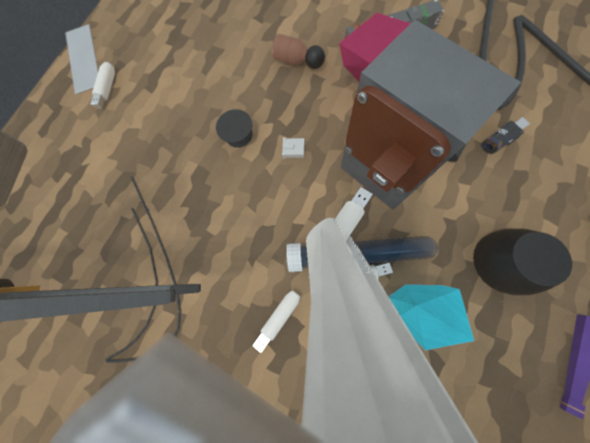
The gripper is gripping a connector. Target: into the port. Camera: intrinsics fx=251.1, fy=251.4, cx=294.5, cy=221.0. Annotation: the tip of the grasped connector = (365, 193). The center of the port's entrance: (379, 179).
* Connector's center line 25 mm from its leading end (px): (343, 225)
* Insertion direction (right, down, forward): [0.69, -0.72, 0.11]
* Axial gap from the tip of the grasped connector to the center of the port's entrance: 9.4 mm
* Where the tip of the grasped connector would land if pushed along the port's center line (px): (375, 182)
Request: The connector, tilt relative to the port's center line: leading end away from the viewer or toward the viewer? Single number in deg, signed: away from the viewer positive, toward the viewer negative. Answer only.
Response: +8
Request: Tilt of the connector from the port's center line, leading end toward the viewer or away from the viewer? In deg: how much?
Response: Away, 8 degrees
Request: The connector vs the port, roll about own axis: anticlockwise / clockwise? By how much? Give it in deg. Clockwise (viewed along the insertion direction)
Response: Can't tell exactly from this view: somewhere between 5 degrees clockwise and 30 degrees anticlockwise. A closer look or another angle would help.
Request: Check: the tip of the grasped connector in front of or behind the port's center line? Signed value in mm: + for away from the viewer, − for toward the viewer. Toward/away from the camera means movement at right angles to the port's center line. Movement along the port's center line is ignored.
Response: +6.4
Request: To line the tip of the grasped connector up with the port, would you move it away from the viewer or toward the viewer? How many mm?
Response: Toward, 6.4 mm
